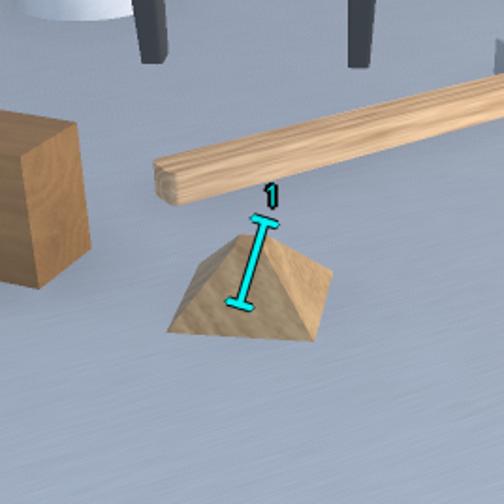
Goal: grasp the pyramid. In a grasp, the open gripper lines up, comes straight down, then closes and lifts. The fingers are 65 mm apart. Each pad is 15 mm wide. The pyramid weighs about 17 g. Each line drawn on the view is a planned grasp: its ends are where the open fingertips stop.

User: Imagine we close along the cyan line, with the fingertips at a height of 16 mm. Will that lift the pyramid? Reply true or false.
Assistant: false
